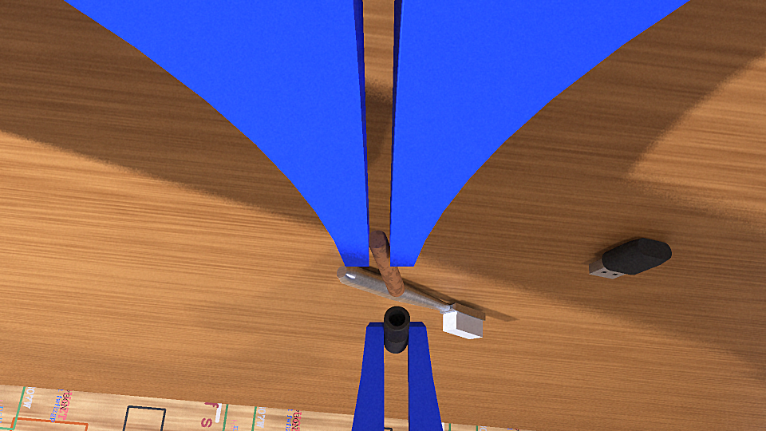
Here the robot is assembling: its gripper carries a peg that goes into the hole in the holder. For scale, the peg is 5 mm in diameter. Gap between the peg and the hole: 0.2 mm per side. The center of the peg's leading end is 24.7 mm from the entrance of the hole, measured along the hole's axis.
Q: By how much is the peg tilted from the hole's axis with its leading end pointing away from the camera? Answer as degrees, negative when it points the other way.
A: 0
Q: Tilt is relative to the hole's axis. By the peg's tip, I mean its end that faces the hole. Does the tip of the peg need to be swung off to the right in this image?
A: No.
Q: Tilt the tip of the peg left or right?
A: Left
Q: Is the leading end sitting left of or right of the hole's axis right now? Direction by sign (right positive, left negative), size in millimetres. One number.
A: -0.7
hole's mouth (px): (397, 318)
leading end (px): (396, 288)
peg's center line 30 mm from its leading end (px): (380, 247)
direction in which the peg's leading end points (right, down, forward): [0.16, 0.45, 0.88]
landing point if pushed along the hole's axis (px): (395, 315)
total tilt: 9 degrees
